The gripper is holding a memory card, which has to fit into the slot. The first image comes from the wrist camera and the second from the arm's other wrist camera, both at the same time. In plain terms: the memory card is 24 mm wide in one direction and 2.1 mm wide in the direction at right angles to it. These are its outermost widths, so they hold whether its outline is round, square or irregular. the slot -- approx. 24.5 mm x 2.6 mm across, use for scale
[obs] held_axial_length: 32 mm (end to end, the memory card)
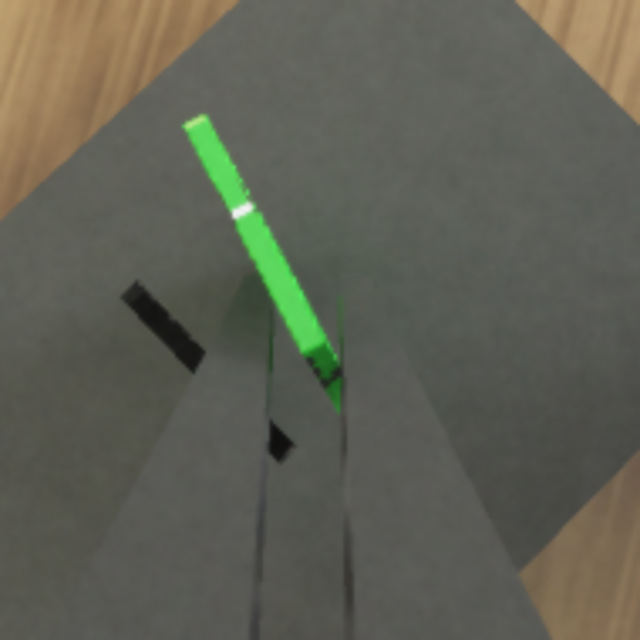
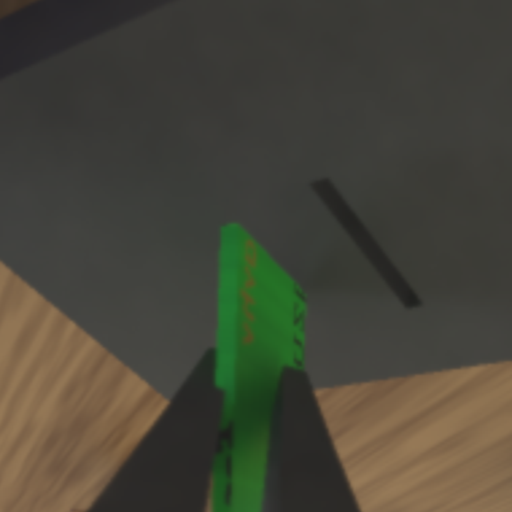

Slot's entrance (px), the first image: (208, 371)
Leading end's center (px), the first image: (320, 347)
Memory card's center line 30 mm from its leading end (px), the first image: (256, 237)
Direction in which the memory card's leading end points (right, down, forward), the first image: [0.19, 0.38, 0.91]
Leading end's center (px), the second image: (267, 261)
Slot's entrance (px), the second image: (370, 248)
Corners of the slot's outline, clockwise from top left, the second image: (308, 183), (327, 177), (424, 305), (406, 308)
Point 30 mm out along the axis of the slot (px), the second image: (321, 466)
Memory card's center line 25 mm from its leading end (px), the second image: (262, 467)
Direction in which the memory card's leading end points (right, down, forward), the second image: [0.01, -0.98, 0.21]
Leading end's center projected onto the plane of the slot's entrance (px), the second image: (275, 232)
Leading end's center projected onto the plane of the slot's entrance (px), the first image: (317, 350)
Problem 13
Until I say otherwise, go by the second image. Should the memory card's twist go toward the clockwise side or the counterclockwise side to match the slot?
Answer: counterclockwise
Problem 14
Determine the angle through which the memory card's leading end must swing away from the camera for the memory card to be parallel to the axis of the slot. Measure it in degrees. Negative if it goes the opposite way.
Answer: 16
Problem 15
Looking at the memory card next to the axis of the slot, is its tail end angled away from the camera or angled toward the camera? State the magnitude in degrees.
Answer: Away, 16°
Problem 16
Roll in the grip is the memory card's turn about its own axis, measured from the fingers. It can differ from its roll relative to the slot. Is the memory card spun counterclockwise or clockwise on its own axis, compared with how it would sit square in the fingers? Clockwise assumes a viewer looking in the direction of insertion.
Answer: Counterclockwise
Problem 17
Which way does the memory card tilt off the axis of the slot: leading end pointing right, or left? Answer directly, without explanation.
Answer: Left
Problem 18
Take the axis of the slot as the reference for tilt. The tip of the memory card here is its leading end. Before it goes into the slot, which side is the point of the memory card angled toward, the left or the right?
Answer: It's angled toward the left.
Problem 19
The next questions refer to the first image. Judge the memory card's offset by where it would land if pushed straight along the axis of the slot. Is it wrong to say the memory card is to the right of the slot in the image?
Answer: No
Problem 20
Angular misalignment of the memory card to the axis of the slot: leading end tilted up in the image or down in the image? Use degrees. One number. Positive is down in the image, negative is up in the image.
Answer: 15
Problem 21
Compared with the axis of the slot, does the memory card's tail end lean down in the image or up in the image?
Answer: Up
